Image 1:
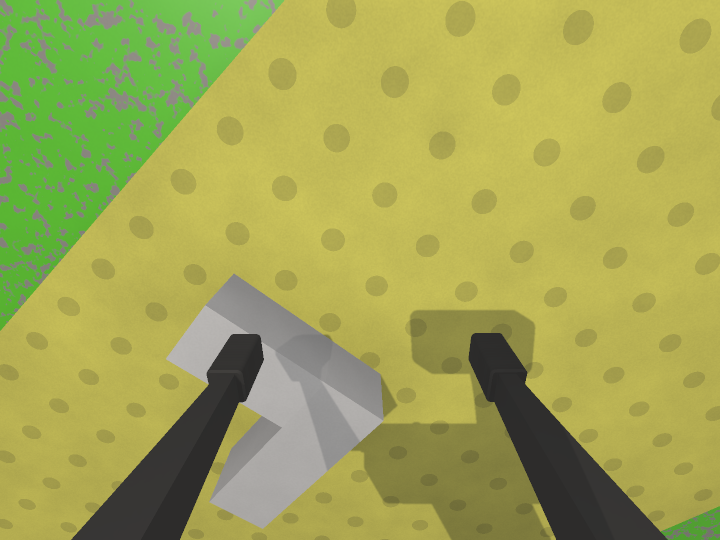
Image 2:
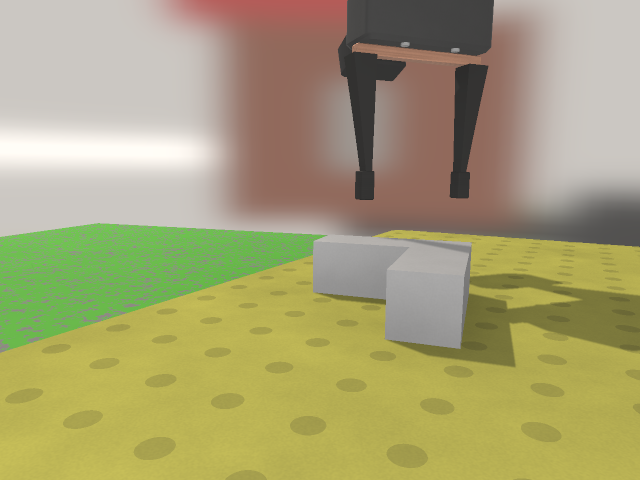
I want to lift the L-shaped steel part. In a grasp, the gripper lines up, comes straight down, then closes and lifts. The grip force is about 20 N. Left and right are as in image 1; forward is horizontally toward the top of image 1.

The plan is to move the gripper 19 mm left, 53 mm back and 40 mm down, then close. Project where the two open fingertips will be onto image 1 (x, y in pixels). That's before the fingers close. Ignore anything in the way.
(256, 393) and (387, 393)

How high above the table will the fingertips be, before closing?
10 mm

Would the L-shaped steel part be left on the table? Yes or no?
No

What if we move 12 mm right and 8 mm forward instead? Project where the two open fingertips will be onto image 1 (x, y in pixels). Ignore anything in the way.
(303, 325) and (516, 324)

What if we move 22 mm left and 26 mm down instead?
(221, 305) and (388, 304)
